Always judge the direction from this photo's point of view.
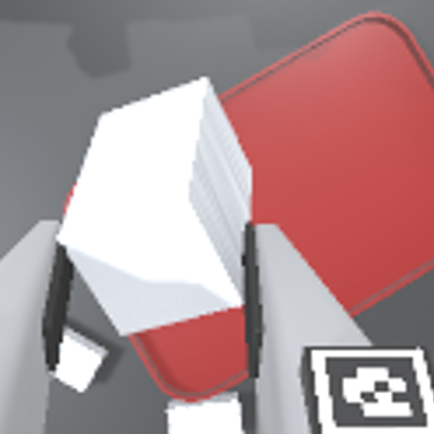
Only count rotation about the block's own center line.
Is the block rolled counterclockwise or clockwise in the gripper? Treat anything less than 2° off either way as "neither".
Counterclockwise
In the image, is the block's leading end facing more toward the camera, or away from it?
Away
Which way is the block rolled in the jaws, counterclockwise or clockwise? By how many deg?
Counterclockwise, 25°
